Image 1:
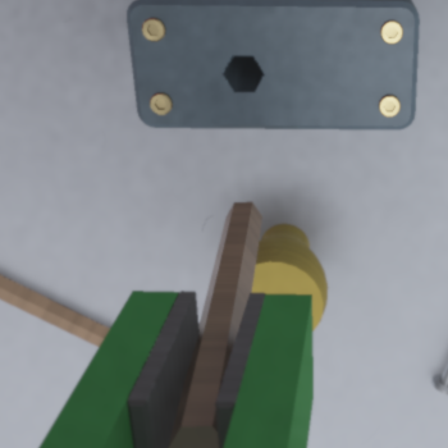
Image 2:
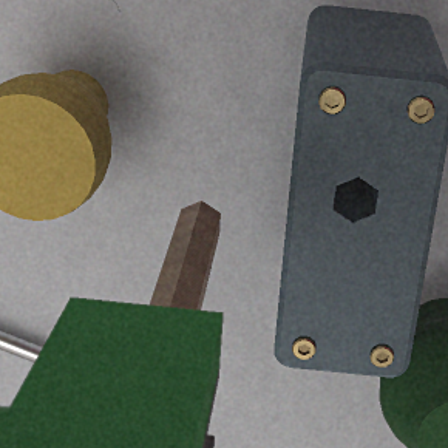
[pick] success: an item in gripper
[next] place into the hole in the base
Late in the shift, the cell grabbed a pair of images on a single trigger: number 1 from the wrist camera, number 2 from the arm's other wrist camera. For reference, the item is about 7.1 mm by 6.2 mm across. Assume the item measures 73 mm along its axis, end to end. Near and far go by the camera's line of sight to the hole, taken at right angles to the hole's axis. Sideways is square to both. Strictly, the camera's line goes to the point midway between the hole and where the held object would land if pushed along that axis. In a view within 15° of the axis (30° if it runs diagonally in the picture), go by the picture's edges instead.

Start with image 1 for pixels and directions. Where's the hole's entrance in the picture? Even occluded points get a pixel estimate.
(243,74)

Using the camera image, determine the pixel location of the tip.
(244,216)

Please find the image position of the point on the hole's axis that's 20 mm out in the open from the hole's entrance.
(230,98)

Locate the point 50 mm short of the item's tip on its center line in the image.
(218,346)

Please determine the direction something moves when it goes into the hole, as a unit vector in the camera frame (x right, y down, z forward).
[-0.01, -0.46, 0.89]

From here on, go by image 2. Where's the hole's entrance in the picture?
(355,200)

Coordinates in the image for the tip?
(200,221)

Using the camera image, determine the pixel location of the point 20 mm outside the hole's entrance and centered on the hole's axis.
(357,248)

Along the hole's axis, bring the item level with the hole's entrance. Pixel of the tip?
(210,188)

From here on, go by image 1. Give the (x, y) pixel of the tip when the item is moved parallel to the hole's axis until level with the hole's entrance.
(252,191)

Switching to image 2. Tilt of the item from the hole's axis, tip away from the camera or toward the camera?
toward

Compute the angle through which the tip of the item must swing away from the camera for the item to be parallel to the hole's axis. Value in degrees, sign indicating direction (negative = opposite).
2
